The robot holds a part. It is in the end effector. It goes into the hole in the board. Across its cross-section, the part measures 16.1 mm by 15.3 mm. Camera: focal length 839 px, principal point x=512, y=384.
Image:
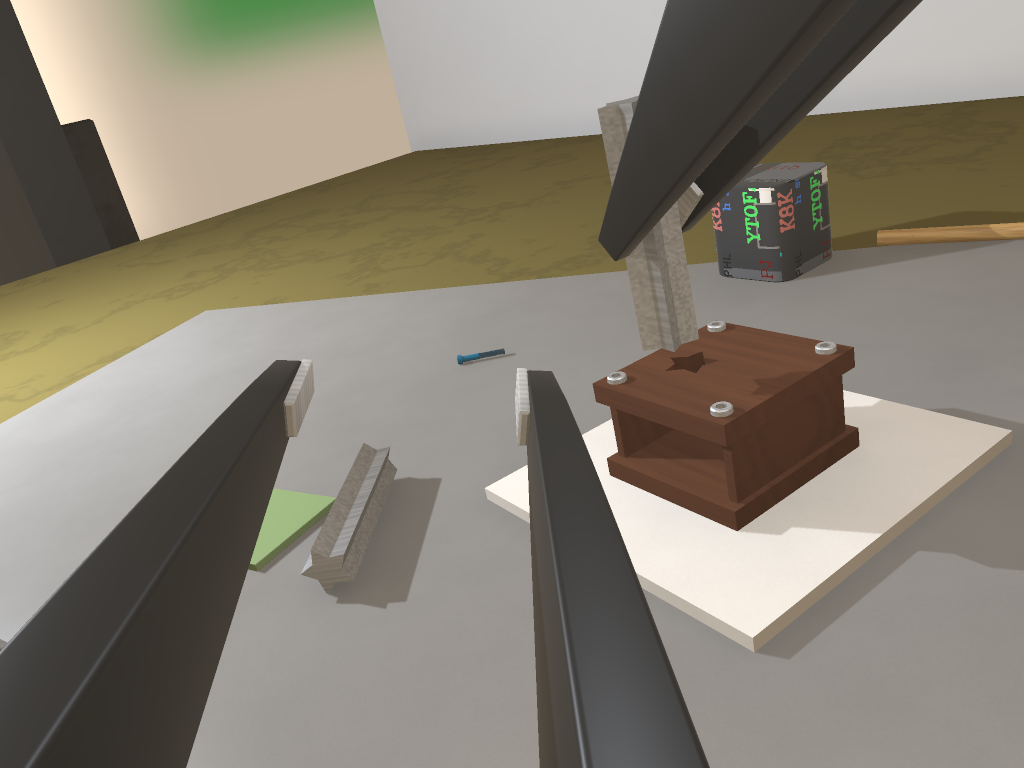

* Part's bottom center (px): x=669, y=341
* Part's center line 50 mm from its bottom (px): x=638, y=167
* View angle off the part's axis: 69°
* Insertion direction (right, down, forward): [0.21, 0.90, 0.38]
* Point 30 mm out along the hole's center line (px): x=677, y=270
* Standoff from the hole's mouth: 14.3 mm
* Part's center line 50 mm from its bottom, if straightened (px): x=643, y=167
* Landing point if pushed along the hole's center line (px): x=676, y=386
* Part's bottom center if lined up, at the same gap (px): x=684, y=319
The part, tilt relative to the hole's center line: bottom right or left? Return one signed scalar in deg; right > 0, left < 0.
1
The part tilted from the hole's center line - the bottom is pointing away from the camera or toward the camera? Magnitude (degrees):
Toward, 1°
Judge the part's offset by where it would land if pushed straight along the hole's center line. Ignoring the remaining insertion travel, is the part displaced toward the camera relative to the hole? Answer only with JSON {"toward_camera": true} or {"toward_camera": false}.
{"toward_camera": true}
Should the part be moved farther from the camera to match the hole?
Yes
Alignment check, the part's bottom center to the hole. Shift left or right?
Right
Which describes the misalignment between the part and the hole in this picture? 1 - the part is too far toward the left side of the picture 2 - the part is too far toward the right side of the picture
1
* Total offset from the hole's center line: 17.2 mm
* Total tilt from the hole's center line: 1°
